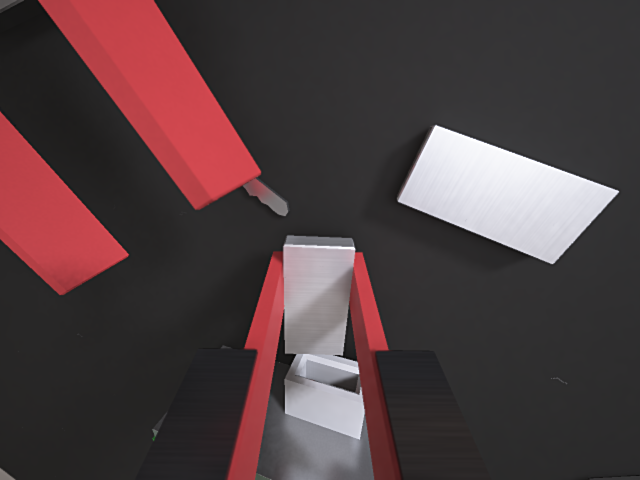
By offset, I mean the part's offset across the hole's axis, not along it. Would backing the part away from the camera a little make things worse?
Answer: Yes

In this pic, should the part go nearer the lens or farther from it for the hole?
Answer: Nearer

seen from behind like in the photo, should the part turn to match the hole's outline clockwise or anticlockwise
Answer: clockwise

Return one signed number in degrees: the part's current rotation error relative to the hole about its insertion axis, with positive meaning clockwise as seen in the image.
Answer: -17

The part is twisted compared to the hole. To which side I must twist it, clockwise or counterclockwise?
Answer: Clockwise

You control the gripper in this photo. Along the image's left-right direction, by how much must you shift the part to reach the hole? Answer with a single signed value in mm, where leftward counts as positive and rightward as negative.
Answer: -8.4 mm
